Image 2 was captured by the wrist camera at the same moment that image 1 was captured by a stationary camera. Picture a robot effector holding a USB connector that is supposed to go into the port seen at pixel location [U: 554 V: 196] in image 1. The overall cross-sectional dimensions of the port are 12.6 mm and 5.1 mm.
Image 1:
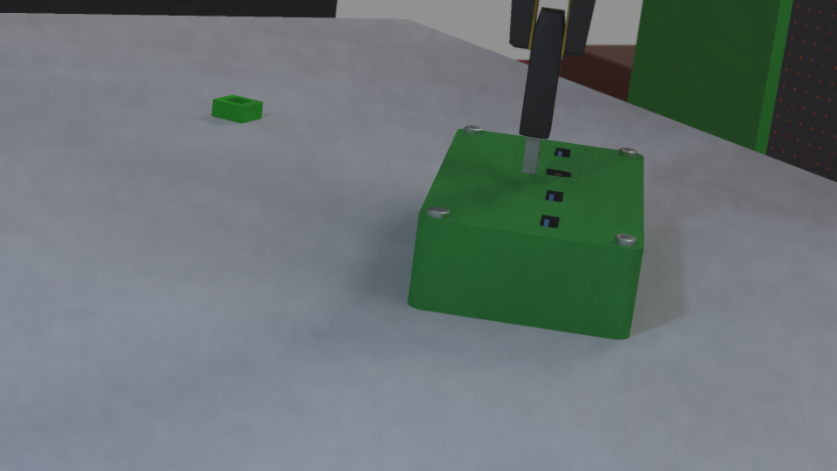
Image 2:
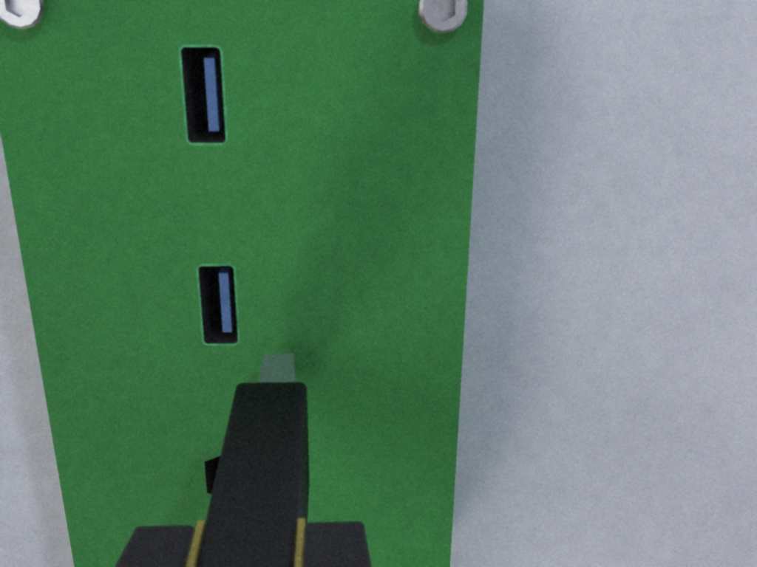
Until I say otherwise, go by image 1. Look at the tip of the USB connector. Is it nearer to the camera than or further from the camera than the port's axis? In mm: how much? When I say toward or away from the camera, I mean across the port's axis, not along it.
further, 12.0 mm
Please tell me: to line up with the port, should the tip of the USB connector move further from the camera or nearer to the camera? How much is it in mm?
nearer, 12.0 mm
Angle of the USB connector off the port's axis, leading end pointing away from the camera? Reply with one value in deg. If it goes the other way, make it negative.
-2
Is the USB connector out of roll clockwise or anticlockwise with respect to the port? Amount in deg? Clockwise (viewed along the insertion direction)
0 degrees
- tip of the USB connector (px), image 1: [529, 170]
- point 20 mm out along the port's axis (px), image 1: [563, 132]
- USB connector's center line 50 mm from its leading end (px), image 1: [552, 11]
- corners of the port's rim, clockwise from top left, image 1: [547, 190], [563, 192], [561, 202], [545, 199]
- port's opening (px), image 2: [218, 305]
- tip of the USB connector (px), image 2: [280, 387]
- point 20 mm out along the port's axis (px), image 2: [196, 369]
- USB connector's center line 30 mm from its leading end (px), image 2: [262, 525]
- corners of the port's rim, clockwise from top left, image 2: [198, 265], [233, 265], [238, 343], [204, 343]
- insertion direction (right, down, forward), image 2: [-0.05, -0.37, 0.93]
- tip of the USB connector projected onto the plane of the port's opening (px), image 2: [281, 374]
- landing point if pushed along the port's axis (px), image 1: [527, 182]
